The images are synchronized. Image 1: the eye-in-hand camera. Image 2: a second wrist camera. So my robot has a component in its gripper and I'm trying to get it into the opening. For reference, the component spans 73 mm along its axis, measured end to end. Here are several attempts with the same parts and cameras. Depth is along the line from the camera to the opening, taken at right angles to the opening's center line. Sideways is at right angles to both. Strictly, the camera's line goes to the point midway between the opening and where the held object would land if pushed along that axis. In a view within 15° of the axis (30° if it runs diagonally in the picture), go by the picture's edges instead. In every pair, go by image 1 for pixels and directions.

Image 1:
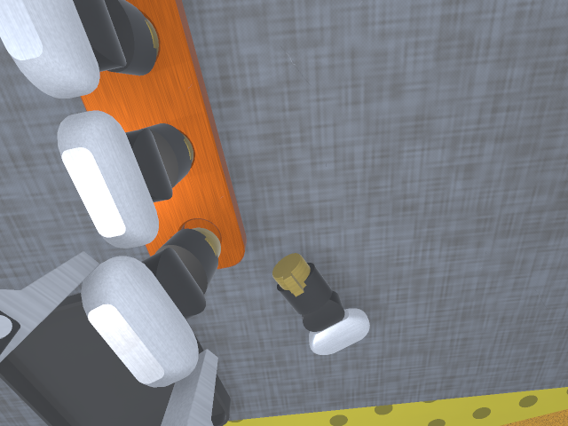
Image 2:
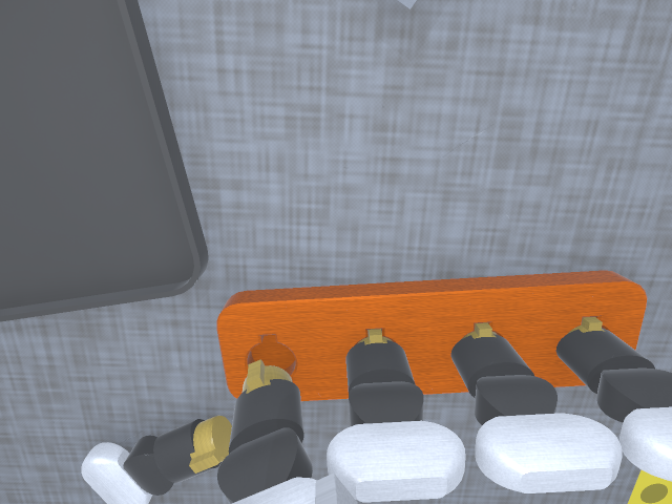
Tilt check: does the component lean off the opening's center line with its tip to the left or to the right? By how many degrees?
5° right

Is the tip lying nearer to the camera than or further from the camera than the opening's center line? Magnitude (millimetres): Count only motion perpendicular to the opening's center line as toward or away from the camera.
2.0 mm nearer

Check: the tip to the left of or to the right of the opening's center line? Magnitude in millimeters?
2.4 mm right

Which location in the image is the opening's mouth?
(199, 238)

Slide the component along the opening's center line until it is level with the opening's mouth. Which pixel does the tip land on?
(205, 237)

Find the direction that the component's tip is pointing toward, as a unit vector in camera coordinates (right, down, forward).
[-0.01, -0.27, 0.96]

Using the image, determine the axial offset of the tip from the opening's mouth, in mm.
10.6

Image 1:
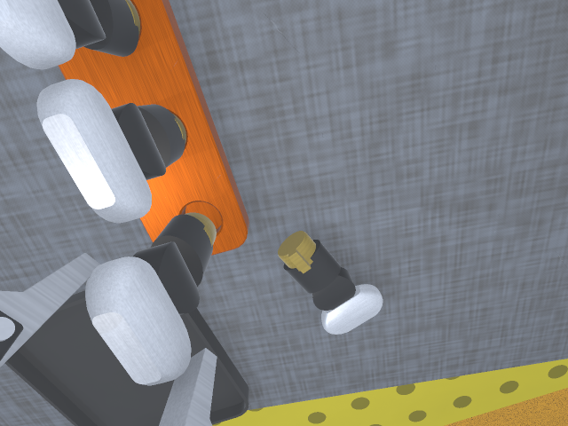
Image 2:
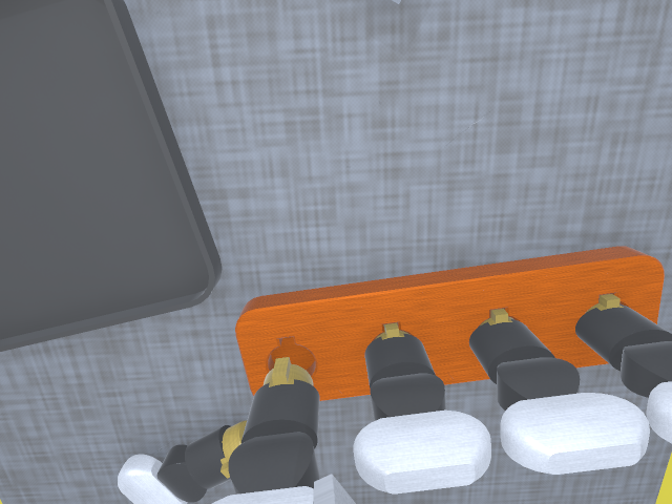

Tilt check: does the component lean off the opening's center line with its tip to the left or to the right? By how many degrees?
0°

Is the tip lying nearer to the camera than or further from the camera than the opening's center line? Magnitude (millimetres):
0.1 mm nearer

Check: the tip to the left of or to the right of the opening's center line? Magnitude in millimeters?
0.1 mm right

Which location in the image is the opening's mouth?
(200, 221)

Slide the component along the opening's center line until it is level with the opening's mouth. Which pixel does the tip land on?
(201, 221)

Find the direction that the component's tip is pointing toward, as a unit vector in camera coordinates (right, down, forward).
[-0.04, -0.40, 0.92]

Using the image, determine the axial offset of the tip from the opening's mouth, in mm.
12.0

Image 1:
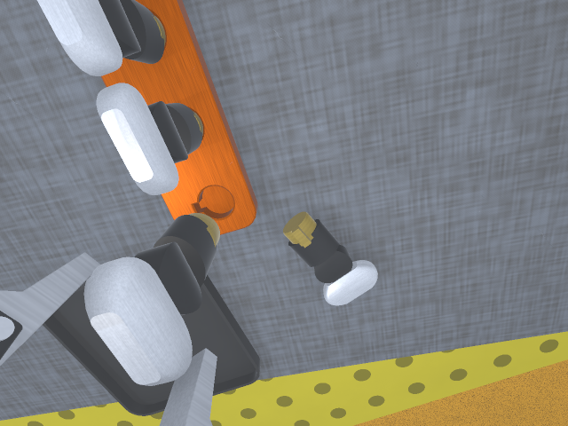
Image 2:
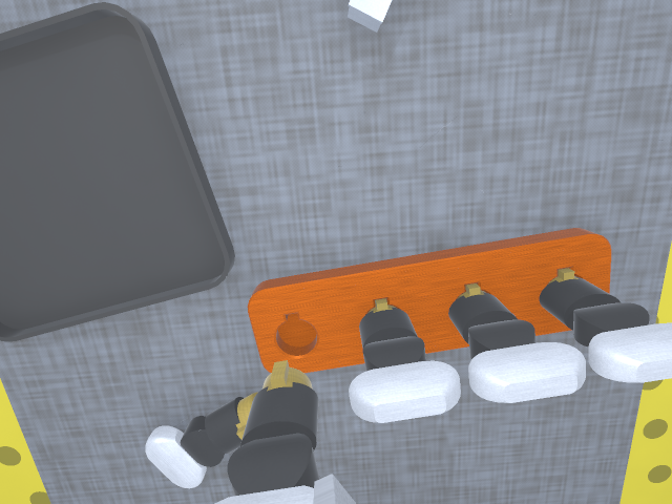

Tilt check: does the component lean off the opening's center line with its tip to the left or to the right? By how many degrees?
0°

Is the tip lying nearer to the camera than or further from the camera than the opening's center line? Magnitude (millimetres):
0.3 mm further

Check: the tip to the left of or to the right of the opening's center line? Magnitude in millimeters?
0.3 mm right

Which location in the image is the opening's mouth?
(216, 203)

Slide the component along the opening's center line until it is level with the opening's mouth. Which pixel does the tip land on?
(216, 203)

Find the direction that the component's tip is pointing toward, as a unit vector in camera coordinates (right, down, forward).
[-0.01, -0.40, 0.92]

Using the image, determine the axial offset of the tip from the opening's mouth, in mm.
39.6

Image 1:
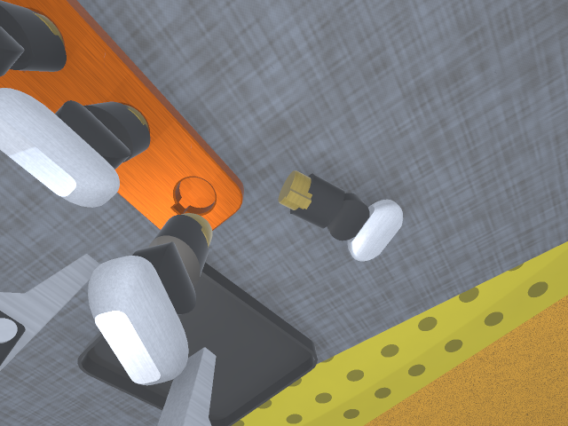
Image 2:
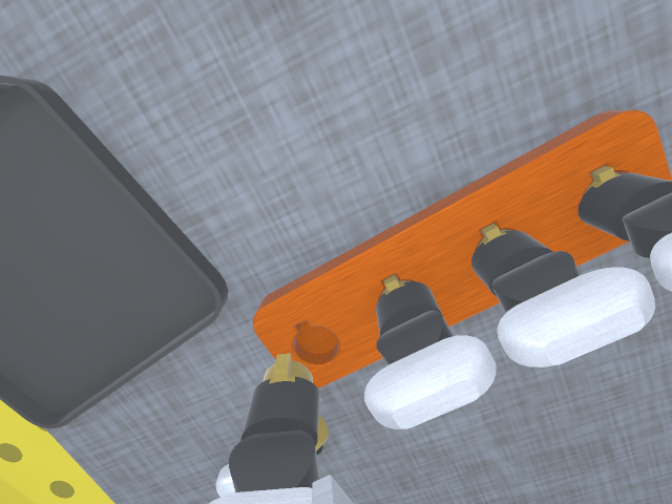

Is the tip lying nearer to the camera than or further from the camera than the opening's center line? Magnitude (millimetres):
7.3 mm further

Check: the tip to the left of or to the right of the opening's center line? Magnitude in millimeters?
6.8 mm right

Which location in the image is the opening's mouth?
(194, 196)

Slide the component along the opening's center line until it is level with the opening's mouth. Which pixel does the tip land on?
(200, 212)

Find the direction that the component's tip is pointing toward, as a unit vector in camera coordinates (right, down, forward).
[-0.07, -0.39, 0.92]

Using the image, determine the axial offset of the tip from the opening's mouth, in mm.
22.8
